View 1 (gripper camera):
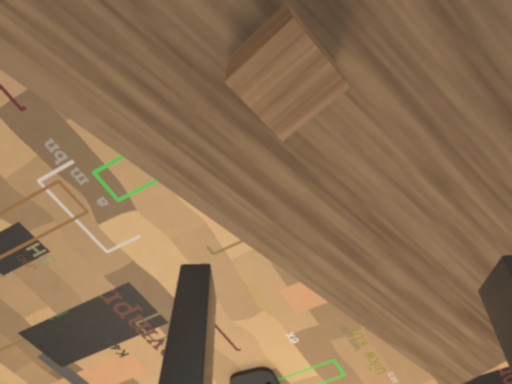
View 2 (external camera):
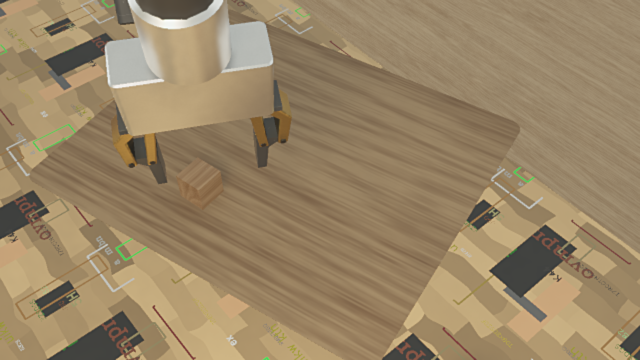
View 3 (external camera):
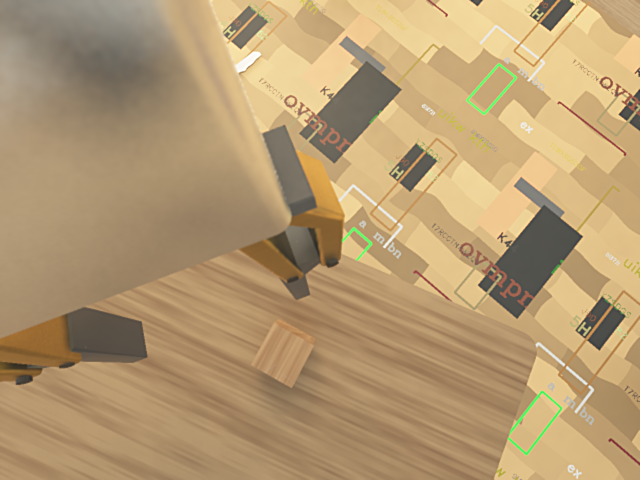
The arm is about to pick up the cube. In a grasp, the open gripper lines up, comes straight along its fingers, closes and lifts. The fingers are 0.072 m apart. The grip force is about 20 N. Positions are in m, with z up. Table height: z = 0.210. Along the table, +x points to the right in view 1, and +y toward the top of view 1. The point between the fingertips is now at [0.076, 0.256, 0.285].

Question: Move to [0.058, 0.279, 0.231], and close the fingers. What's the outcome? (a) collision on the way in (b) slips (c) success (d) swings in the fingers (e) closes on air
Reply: b

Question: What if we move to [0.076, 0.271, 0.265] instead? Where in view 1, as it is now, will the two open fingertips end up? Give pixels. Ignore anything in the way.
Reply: [216, 192] and [470, 185]
